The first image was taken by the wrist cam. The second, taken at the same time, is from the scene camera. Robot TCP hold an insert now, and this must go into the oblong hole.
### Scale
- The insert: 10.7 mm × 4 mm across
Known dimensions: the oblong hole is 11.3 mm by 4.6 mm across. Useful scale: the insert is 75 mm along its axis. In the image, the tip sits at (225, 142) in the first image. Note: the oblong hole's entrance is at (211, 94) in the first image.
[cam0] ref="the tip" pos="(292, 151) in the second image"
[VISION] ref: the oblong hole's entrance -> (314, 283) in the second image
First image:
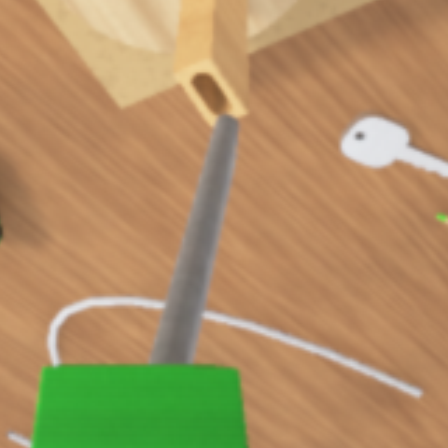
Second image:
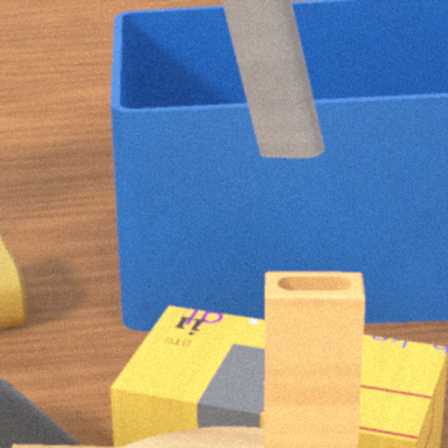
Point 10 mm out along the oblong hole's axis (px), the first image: (210, 129)
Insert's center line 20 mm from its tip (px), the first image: (208, 212)
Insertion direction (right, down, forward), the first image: [0.10, -0.55, 0.83]
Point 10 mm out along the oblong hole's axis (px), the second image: (315, 224)
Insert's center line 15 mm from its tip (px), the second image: (270, 58)
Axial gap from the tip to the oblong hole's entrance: 19.7 mm
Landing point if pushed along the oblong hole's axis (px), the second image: (290, 267)
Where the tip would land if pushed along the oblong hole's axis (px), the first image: (226, 70)

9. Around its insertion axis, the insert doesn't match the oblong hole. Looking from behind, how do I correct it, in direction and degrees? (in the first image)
Counter-clockwise by 33°

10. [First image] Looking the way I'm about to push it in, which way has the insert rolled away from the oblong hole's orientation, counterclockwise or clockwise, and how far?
Clockwise, 33°.

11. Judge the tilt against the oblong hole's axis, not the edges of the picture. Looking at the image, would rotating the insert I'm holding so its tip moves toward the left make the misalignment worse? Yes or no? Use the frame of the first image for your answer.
No

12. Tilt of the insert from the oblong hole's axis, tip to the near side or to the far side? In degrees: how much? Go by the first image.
11° to the far side

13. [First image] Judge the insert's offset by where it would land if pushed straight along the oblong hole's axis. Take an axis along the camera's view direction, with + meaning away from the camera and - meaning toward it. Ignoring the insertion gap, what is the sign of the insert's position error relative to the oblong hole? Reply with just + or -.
-

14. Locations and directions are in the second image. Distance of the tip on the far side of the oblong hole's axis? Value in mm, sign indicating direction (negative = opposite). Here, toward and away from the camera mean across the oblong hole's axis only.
5.0

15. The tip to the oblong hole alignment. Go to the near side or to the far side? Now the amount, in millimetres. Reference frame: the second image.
5.0 mm to the near side
